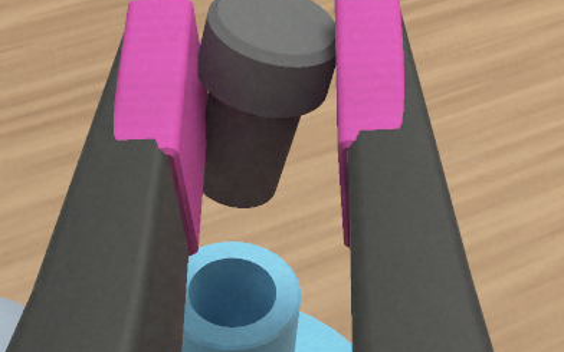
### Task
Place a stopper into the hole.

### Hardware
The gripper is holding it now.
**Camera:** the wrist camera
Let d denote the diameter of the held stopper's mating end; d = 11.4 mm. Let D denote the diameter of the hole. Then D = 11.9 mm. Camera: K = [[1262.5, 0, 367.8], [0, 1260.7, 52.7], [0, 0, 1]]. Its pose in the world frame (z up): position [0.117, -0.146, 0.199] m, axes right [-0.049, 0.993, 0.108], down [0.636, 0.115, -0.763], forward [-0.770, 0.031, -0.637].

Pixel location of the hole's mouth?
[232, 291]
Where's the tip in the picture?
[235, 179]
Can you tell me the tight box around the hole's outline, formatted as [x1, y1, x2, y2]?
[188, 258, 276, 327]
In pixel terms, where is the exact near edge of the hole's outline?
[230, 327]
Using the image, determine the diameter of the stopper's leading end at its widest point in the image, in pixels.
84 px
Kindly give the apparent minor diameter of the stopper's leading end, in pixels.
53 px
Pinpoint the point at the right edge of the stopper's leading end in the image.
[276, 186]
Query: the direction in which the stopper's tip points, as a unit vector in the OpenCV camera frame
[-0.25, 0.81, 0.53]
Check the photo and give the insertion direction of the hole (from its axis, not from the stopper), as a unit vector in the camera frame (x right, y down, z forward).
[-0.11, 0.76, 0.64]
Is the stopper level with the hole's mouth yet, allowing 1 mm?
No
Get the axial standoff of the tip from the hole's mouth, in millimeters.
20.7 mm
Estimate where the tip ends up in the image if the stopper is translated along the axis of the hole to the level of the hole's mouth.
[228, 286]
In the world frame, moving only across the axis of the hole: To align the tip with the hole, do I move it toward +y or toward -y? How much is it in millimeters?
+y, 0.6 mm
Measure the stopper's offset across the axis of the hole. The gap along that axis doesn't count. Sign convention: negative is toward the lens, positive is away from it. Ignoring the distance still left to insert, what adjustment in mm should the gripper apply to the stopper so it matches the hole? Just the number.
-0.8
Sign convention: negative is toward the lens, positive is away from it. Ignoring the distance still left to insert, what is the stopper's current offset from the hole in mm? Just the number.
0.8
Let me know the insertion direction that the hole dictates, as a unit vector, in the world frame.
[0.00, 0.00, -1.00]
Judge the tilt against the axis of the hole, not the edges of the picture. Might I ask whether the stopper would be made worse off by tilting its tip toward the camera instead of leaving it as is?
Yes
